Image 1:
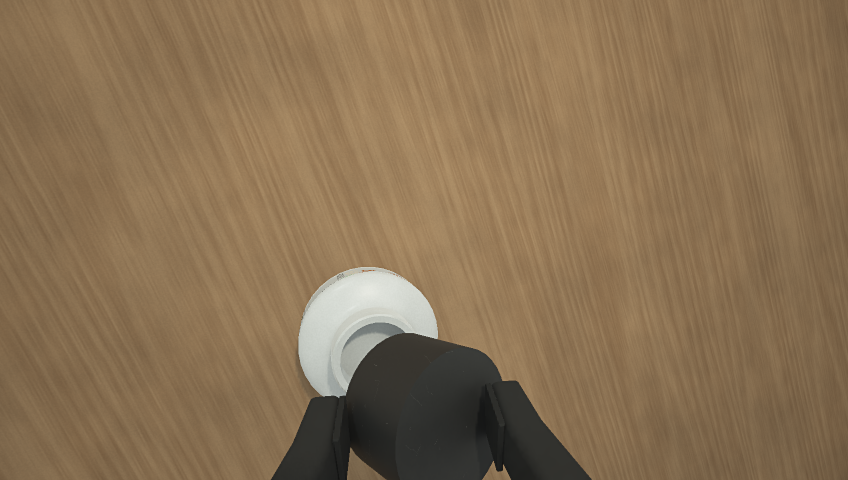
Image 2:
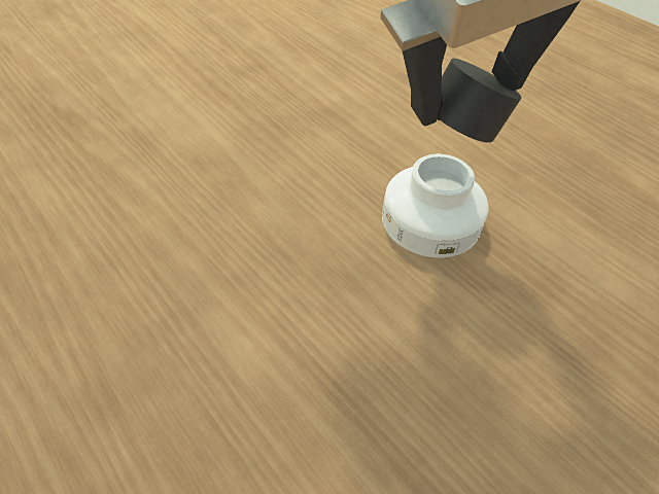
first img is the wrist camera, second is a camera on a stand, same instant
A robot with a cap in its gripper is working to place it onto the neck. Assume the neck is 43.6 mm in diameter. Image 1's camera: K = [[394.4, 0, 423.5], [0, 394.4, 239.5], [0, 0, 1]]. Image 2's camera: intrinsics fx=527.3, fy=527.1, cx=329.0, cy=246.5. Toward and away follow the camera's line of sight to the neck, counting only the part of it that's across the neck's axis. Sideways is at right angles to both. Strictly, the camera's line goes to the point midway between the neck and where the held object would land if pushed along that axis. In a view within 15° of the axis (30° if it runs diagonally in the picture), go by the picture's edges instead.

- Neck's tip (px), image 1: [378, 358]
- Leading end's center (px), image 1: [400, 398]
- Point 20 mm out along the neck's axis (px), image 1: [385, 376]
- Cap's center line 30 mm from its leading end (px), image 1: [456, 424]
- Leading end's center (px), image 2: [459, 121]
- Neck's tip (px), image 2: [443, 173]
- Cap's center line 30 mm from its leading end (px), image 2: [486, 78]
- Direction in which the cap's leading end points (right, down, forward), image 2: [-0.41, 0.75, 0.52]
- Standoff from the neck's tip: 42.0 mm
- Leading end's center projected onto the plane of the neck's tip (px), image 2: [446, 171]
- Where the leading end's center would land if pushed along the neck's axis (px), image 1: [382, 357]
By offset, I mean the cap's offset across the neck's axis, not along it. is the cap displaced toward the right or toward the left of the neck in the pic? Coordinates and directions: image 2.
toward the right
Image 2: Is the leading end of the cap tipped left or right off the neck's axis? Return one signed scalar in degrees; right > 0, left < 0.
-17
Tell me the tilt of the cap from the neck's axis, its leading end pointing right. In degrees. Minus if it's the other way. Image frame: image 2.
-17
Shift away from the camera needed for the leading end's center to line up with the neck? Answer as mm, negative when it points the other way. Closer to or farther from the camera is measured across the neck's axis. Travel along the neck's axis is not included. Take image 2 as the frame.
-1.8
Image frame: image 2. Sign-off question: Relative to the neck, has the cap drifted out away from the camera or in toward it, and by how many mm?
Out away from the camera, 1.8 mm
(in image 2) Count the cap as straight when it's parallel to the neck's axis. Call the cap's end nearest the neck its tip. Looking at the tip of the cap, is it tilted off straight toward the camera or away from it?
Toward
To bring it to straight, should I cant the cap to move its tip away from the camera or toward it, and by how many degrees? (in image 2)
Tip away from the camera, 20°
